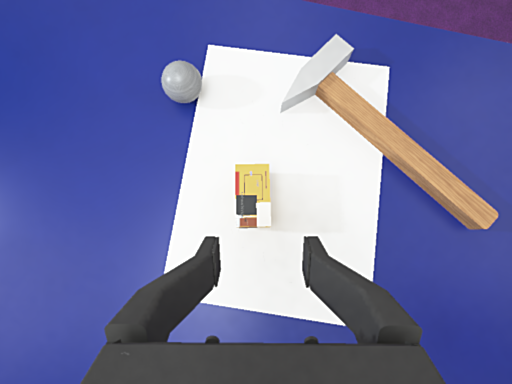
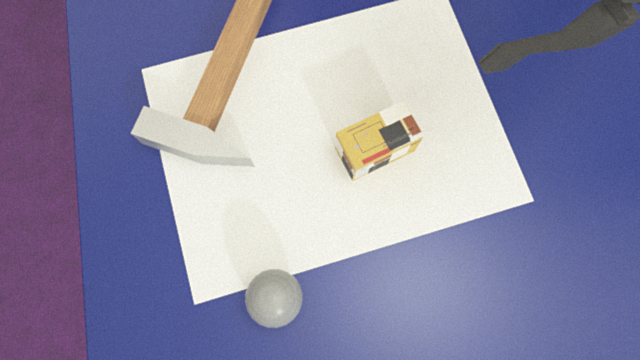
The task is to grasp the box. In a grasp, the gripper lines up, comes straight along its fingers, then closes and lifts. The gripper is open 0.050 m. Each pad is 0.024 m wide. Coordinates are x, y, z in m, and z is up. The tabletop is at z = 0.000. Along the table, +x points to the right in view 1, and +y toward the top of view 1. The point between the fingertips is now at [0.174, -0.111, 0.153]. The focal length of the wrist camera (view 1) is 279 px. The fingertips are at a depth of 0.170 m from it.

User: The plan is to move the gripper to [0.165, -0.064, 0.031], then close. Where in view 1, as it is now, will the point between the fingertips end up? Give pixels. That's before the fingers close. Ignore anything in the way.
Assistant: [253, 201]

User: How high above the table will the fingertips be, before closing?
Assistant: 0.031 m

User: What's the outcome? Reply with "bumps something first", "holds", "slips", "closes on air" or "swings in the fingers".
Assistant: holds
